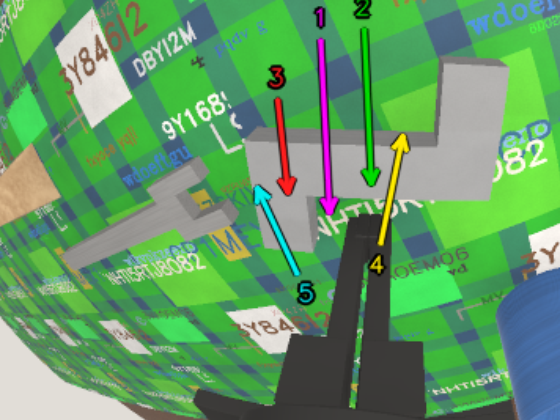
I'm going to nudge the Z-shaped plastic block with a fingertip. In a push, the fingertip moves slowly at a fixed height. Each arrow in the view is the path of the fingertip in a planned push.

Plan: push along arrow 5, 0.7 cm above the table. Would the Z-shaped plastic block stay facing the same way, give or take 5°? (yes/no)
no
